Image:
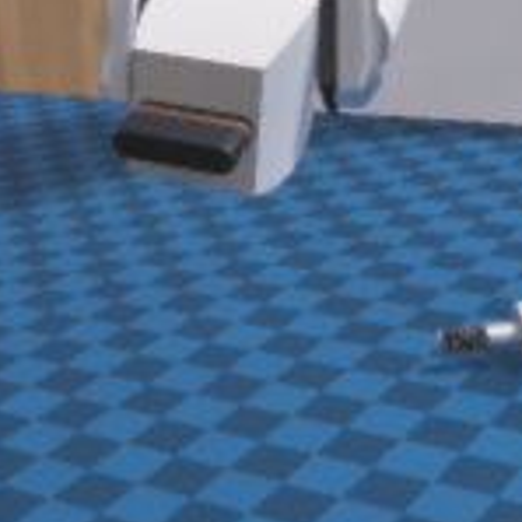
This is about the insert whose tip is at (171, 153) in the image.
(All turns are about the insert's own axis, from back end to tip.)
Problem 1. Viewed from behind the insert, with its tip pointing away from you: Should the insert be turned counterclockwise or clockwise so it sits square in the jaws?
Clockwise

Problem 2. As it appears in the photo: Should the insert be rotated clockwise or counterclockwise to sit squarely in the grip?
Counterclockwise

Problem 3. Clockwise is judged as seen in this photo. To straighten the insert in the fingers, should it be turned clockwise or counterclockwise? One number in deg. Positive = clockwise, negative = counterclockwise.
-12
